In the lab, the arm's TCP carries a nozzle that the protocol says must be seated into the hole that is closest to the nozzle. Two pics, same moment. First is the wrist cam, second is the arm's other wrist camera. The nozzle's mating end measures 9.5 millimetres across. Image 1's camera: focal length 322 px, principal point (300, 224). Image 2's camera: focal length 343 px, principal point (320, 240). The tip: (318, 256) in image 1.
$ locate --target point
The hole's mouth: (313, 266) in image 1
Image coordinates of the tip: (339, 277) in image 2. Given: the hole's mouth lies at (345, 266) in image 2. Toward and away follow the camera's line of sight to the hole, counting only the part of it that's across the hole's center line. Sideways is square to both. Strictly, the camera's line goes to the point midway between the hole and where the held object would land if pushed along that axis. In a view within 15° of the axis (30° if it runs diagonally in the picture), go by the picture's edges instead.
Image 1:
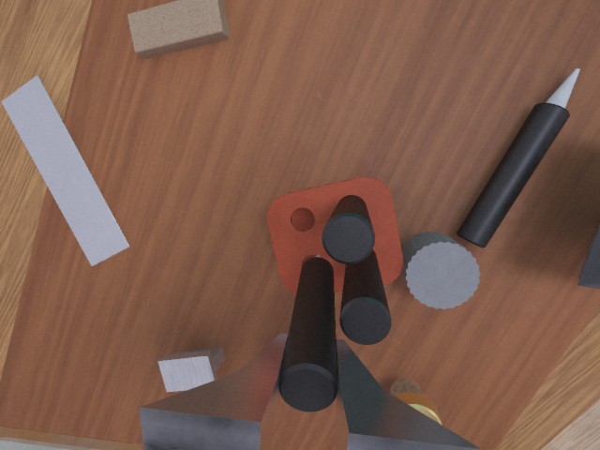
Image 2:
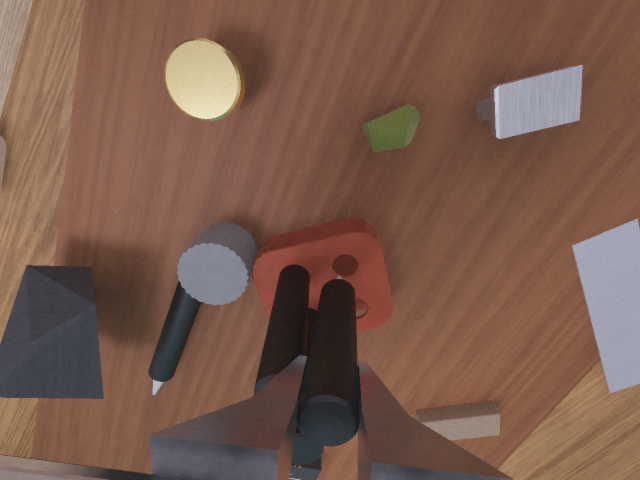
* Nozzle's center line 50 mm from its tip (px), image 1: (314, 302)
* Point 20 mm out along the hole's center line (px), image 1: (307, 278)
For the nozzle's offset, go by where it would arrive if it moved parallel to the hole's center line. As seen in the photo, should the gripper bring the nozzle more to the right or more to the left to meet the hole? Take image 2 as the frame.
It should bring it more to the right.
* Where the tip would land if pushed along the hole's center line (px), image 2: (339, 276)
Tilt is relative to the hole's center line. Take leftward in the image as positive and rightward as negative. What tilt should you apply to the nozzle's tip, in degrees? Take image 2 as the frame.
4°
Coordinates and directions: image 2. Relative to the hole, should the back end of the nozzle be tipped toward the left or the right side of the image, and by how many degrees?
Toward the right side, 4 degrees
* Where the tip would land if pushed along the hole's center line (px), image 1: (318, 255)
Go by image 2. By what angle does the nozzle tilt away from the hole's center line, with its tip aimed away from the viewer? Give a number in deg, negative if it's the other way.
7
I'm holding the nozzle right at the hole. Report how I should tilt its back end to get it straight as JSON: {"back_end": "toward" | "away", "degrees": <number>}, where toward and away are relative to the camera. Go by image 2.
{"back_end": "away", "degrees": 7}
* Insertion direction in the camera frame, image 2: [0.00, -0.39, 0.92]
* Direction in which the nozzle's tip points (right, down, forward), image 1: [0.09, -0.28, 0.96]
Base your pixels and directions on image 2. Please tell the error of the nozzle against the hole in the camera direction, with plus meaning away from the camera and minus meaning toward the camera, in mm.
+6 mm
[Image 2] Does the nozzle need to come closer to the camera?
Yes.
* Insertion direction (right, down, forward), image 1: [0.17, -0.16, 0.97]
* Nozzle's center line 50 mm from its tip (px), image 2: (335, 327)
